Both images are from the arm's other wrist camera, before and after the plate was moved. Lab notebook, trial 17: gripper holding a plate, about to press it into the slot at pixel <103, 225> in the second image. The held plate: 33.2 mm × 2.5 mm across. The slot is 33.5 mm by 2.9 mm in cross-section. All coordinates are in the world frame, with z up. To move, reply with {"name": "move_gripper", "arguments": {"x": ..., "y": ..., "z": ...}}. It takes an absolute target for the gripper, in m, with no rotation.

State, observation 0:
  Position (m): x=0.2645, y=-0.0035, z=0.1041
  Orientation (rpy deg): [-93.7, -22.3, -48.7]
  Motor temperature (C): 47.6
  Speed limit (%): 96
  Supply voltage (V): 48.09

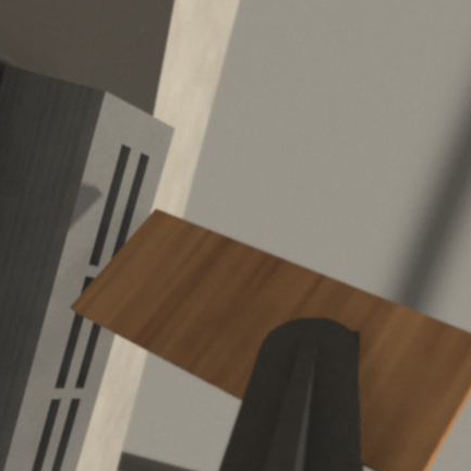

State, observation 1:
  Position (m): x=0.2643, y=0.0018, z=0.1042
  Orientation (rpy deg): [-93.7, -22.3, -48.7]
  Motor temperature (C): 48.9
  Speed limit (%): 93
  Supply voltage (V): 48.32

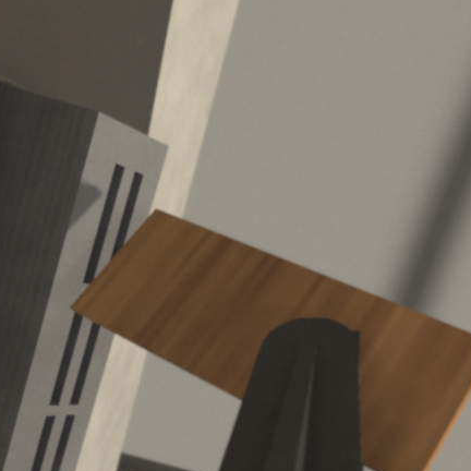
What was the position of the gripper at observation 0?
x=0.2645, y=-0.0035, z=0.1041

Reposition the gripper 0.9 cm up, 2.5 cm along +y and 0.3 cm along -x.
{"name": "move_gripper", "arguments": {"x": 0.2613, "y": 0.0268, "z": 0.1132}}
